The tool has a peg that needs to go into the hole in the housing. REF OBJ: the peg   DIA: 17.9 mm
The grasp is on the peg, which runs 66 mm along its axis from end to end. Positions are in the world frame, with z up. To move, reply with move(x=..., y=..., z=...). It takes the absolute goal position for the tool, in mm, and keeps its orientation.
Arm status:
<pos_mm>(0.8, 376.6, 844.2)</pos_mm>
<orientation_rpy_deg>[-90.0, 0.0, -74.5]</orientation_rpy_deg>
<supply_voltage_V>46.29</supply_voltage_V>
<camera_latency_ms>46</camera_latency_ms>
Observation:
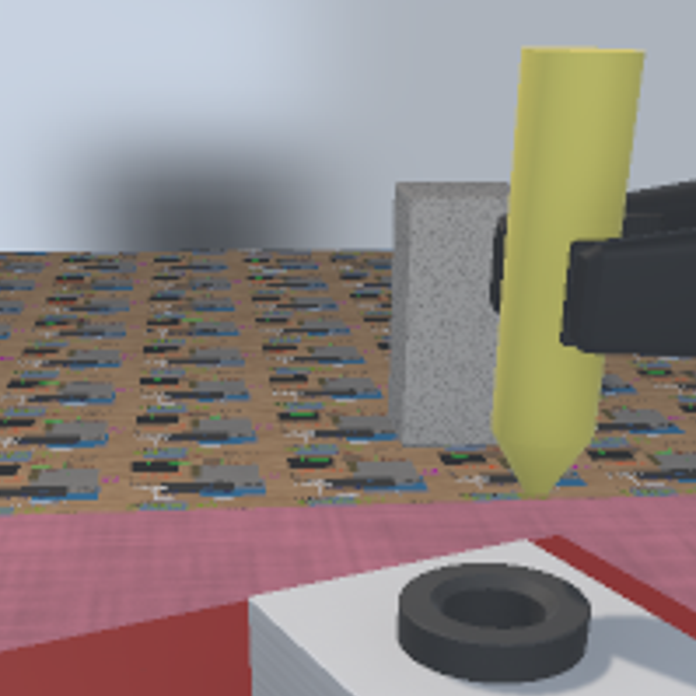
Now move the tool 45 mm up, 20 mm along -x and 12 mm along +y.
move(x=-19.2, y=388.6, z=889.2)
